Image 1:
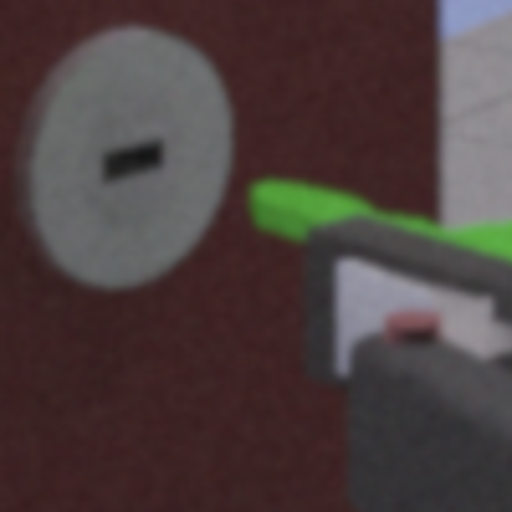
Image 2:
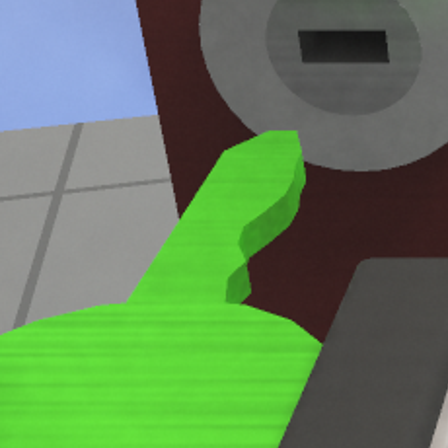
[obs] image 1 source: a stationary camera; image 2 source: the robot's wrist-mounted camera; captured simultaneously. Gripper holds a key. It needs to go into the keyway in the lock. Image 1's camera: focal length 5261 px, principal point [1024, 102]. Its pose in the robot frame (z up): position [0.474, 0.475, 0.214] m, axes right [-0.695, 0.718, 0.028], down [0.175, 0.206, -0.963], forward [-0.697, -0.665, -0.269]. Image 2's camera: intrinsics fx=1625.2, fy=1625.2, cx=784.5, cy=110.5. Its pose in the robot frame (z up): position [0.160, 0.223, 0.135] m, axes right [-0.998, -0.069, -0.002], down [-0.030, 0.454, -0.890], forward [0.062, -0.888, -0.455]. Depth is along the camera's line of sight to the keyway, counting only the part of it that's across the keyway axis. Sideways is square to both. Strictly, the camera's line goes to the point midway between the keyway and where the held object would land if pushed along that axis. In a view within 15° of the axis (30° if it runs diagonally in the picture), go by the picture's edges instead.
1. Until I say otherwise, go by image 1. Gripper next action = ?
It's lined up and straight, so push it straight in.
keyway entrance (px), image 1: [133, 160]
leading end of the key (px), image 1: [262, 197]
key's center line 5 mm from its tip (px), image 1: [301, 209]
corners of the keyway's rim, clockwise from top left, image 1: [102, 152], [163, 137], [163, 168], [103, 184]
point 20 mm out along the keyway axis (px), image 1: [285, 207]
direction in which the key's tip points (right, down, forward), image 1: [-0.76, -0.20, 0.62]
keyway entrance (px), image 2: [343, 46]
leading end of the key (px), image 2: [285, 145]
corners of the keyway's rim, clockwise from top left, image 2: [297, 29], [385, 29], [389, 62], [302, 62]
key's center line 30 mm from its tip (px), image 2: [132, 407]
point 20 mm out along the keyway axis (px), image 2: [273, 167]
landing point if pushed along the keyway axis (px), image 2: [344, 44]
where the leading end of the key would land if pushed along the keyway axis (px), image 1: [133, 158]

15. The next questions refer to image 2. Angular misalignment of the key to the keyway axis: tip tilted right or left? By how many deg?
0°
